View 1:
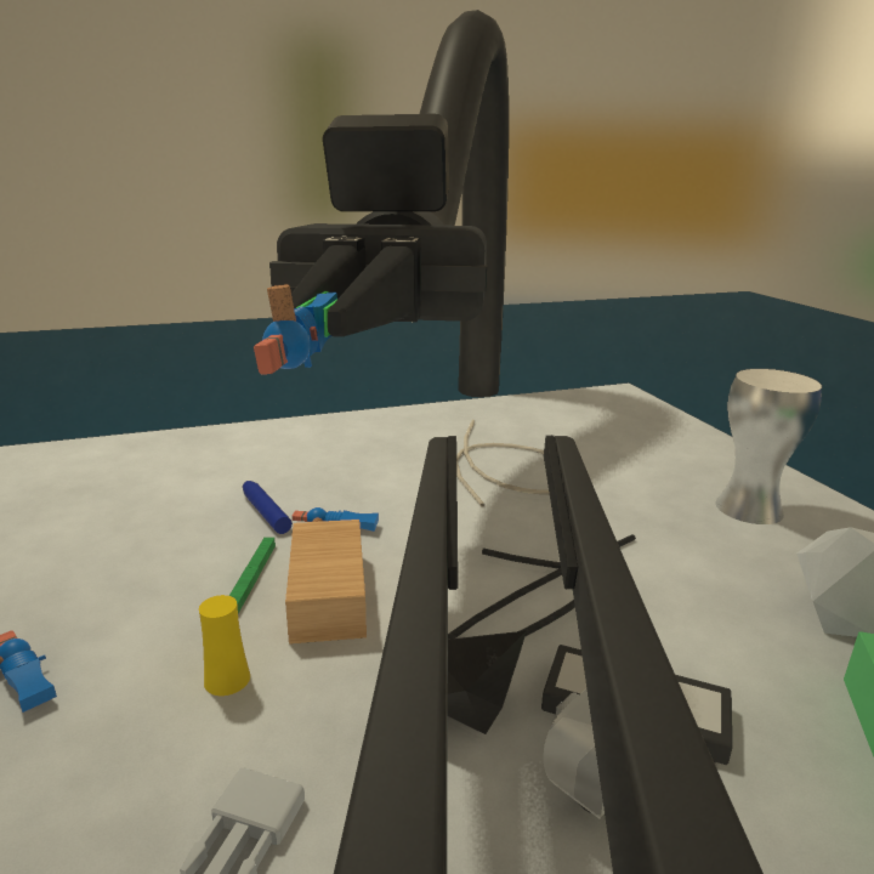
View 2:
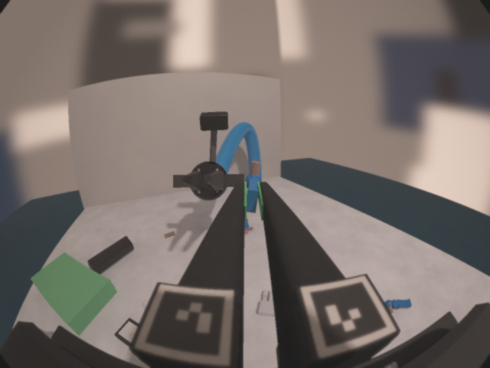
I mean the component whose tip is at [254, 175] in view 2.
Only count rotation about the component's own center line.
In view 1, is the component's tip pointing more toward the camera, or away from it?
Toward
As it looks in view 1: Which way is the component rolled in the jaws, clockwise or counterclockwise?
Counterclockwise
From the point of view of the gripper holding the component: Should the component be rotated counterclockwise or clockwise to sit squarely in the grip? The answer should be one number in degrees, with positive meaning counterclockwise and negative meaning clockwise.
7
